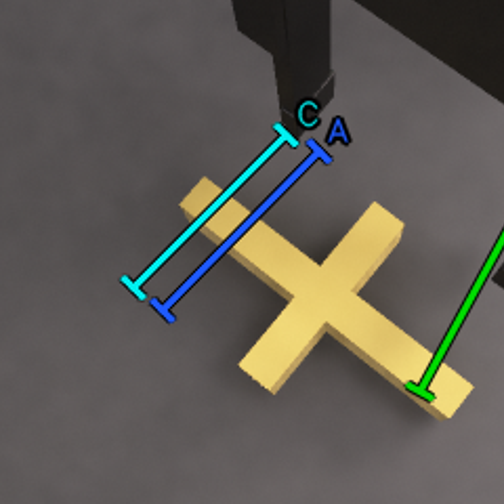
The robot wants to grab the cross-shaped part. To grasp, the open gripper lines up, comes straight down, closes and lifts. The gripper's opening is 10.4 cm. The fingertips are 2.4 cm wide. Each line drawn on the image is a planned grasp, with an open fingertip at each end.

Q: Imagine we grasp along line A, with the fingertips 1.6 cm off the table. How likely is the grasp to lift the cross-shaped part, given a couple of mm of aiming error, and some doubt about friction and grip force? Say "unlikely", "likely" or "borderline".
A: likely
